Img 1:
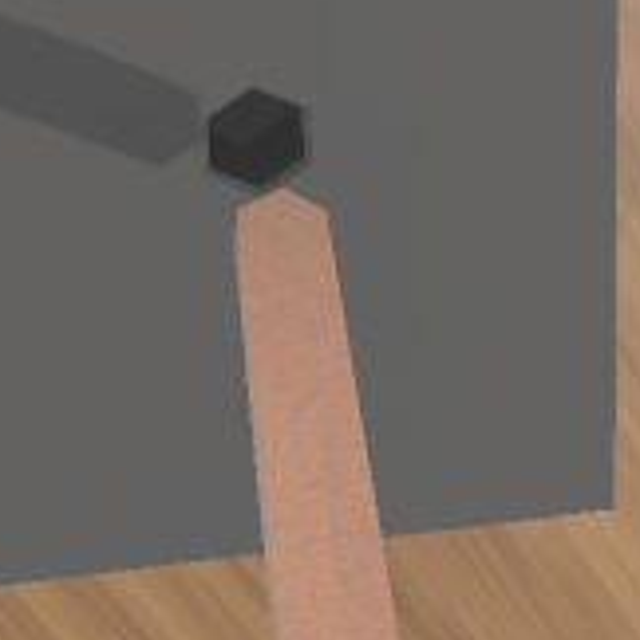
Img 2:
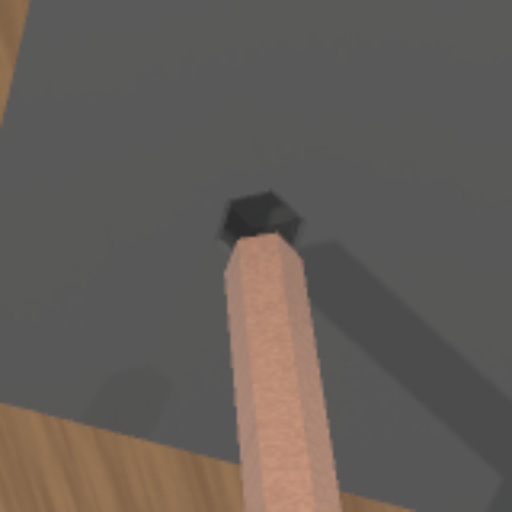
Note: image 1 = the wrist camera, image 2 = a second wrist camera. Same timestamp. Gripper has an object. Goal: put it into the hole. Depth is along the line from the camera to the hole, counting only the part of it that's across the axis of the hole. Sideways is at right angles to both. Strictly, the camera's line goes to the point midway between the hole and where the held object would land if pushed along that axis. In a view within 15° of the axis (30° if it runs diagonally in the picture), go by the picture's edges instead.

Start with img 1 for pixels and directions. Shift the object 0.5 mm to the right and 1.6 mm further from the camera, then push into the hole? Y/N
No. That move goes the wrong way. Swing the object's rear end 6 degrees to the right, pivoting on its tip. Twist it 5 degrees anticlockwise, as seen from its rear end. Shift the object 0.5 mm to the right and 1.6 mm nearer to the camera. Then push it straight in.
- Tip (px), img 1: x=280, y=231
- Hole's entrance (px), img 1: x=256, y=141
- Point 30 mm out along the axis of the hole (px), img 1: x=350, y=388
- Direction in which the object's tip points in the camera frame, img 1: [0.00, -0.49, 0.87]
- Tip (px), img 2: x=262, y=263
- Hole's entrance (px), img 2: x=260, y=231
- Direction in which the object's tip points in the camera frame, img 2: [0.00, -0.49, 0.87]
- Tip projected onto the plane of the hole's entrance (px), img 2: x=267, y=212
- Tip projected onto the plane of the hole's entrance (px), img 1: x=256, y=168
